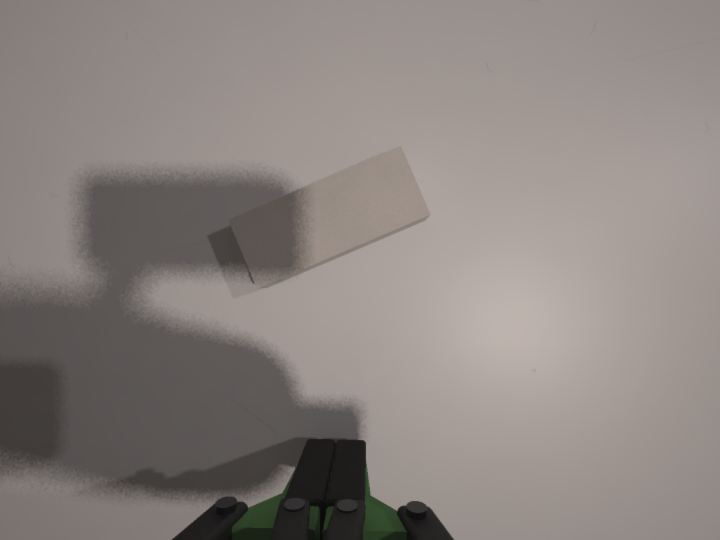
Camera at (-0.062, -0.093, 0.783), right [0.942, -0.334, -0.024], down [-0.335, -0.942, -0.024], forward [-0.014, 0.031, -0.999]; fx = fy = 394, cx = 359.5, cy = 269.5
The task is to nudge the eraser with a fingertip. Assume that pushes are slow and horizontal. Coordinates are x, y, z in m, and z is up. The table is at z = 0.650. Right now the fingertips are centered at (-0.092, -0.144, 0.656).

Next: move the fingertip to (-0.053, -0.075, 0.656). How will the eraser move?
It slides, and turns counterclockwise by about 25° (seen from above).
